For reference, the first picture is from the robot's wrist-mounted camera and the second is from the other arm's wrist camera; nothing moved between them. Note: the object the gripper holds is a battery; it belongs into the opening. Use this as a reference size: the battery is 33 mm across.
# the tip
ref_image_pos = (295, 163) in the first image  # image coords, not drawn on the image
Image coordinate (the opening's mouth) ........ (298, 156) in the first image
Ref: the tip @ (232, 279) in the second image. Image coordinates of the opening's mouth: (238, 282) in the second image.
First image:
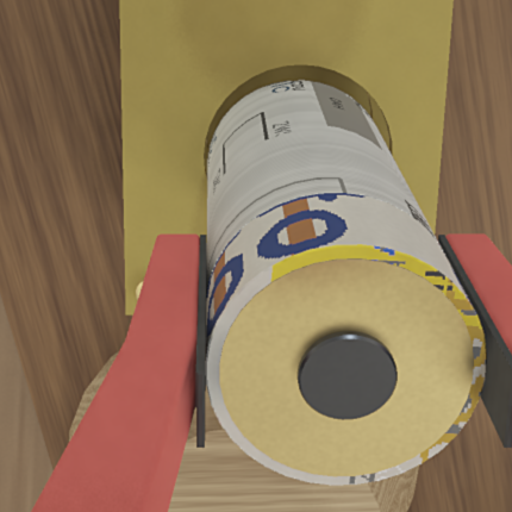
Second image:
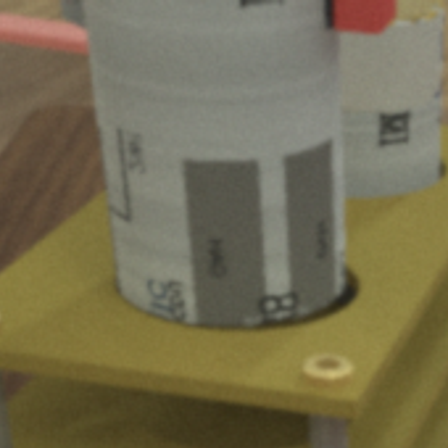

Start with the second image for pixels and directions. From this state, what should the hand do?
It's lined up and straight, so slide it straight in.
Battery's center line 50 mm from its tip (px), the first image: (333, 317)
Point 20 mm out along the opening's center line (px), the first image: (311, 199)
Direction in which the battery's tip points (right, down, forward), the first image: [0.00, -0.28, 0.96]
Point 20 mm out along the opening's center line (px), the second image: (232, 143)
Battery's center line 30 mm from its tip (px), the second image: (217, 66)
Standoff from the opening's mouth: 1 mm
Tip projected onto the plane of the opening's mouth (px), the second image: (233, 284)
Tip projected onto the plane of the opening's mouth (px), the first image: (295, 162)
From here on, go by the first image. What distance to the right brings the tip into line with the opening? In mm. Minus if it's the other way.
1
